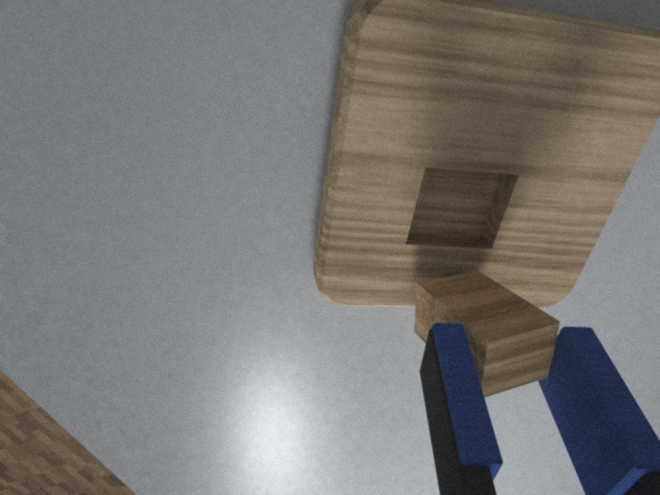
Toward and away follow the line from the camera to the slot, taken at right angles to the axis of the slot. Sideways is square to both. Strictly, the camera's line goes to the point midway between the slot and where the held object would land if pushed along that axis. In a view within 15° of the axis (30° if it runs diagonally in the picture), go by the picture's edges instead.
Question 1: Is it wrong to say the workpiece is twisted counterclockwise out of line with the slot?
No
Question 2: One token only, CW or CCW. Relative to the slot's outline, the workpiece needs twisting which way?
CW
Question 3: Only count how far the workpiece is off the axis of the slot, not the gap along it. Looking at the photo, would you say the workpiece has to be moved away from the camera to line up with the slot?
No
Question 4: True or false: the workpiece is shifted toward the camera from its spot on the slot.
False
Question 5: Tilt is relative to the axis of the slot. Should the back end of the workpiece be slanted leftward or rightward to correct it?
It should be slanted leftward.
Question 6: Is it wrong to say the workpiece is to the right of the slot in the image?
Yes
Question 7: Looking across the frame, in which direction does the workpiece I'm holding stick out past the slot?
To the left.
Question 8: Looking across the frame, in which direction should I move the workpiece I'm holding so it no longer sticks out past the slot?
To the right.
